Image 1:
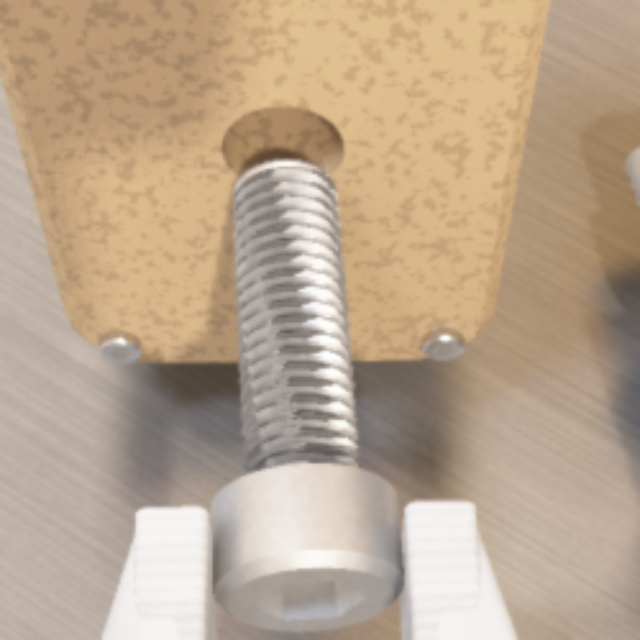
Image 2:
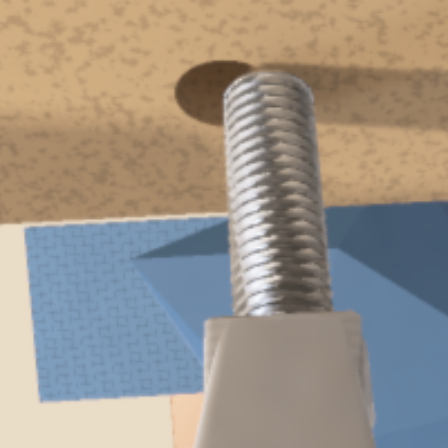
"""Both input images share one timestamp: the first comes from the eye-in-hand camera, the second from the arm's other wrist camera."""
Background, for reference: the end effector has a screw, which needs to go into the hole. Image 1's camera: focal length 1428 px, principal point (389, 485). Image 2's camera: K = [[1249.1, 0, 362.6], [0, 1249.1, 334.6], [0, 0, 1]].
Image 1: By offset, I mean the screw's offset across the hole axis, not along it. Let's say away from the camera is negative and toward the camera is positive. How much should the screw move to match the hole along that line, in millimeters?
+4.6 mm

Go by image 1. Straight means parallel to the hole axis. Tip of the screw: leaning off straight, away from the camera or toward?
Toward

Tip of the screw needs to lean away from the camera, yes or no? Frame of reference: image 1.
Yes

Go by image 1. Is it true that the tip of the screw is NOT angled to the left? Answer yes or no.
no

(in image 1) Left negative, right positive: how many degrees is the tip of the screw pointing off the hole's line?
-2.6°

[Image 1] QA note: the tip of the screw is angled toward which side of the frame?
Left
